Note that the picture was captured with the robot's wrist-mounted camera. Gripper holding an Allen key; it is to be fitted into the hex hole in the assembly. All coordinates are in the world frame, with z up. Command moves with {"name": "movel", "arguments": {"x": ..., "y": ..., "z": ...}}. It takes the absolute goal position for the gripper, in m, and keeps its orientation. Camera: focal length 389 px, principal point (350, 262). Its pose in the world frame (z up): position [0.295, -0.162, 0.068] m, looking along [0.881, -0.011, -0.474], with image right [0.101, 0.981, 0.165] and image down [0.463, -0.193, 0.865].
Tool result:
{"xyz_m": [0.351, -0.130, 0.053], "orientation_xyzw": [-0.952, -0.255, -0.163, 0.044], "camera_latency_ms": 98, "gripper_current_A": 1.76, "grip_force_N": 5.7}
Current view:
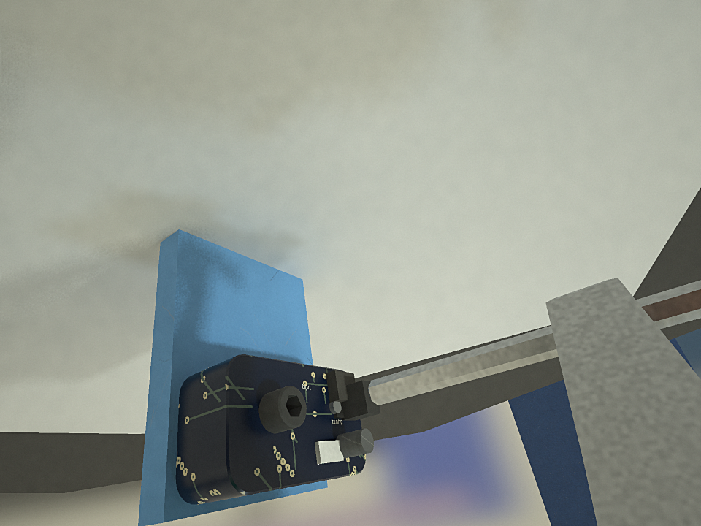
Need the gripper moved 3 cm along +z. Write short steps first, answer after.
Now at [0.351, -0.130, 0.053]
Move by [0.000, 0.000, 0.030]
x: 0.351 + 0.000 = 0.351
y: -0.130 + 0.000 = -0.130
z: 0.053 + 0.030 = 0.083
Final answer: {"name": "movel", "arguments": {"x": 0.351, "y": -0.130, "z": 0.083}}
